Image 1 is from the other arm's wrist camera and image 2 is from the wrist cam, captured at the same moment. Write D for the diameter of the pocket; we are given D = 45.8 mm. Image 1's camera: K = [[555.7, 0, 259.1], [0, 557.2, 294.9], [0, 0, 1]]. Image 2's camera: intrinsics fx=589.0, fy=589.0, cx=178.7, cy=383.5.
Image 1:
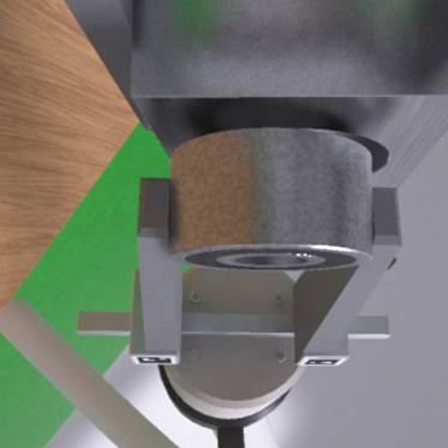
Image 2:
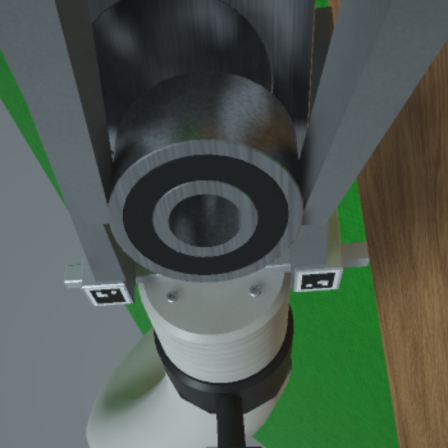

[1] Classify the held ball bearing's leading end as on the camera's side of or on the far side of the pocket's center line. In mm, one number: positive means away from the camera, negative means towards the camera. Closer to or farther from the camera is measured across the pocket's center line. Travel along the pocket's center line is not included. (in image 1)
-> -15

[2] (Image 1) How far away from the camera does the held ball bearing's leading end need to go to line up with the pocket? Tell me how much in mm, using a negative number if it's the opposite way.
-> +15

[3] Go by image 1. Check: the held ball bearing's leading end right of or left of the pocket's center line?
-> Left

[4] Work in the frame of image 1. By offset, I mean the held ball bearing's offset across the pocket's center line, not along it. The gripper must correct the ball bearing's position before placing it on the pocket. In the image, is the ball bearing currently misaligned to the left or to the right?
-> To the left
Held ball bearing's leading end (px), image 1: (270, 163)
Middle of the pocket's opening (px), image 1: (295, 162)
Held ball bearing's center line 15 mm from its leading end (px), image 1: (270, 229)
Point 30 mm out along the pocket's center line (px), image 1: (295, 281)
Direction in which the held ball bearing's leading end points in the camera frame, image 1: [0.01, -1.00, 0.06]
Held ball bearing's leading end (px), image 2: (205, 156)
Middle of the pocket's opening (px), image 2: (172, 94)
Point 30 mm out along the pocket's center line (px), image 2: (169, 186)
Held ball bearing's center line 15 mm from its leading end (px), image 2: (205, 200)
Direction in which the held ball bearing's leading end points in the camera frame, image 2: [0.02, -0.88, 0.48]
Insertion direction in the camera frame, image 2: [0.02, -0.88, 0.48]
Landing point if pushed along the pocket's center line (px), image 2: (205, 143)
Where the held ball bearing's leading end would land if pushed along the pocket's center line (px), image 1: (271, 142)
